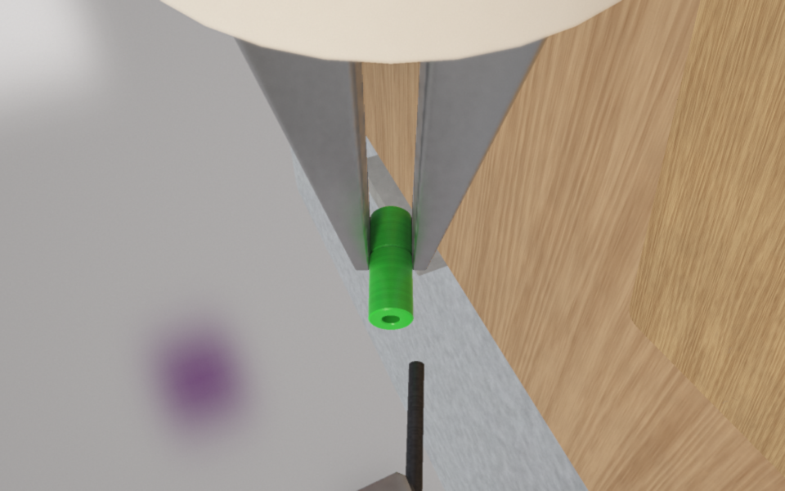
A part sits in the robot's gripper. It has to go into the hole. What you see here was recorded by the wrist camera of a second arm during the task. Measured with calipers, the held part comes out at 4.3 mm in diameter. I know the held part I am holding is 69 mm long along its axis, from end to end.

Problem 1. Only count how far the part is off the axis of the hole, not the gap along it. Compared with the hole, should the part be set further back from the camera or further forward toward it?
Further forward
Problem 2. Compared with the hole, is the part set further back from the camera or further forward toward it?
Further back
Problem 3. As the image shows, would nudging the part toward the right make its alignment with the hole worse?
Yes
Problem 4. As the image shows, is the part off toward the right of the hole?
Yes
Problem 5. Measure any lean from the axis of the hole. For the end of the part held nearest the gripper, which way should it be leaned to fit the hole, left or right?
right
